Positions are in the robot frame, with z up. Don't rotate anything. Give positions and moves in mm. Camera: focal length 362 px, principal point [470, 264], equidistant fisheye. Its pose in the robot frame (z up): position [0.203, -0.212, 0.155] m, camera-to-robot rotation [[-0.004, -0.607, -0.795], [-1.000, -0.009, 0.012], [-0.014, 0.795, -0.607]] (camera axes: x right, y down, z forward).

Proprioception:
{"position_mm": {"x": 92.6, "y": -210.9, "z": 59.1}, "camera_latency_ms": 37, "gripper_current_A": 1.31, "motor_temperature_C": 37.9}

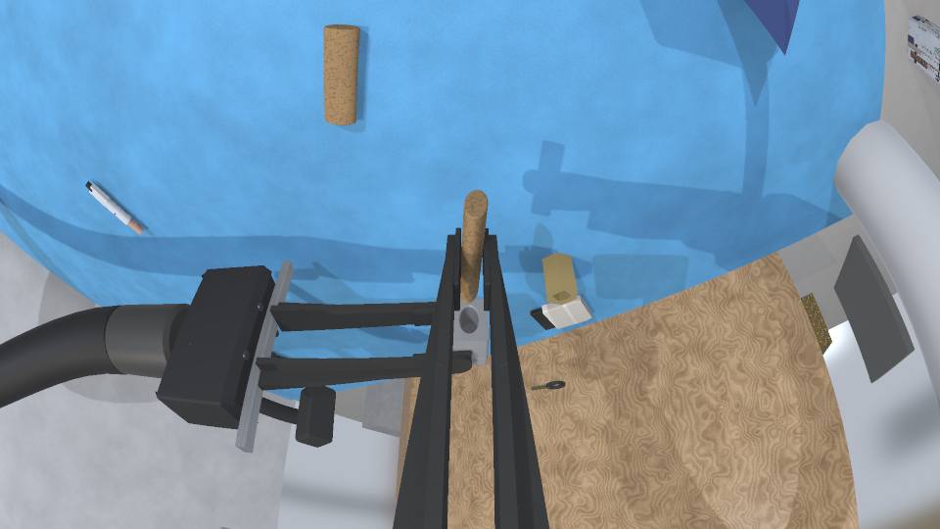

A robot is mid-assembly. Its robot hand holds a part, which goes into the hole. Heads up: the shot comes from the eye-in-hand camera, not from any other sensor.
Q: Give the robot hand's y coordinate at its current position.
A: -210.9 mm

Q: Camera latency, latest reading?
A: 37 ms
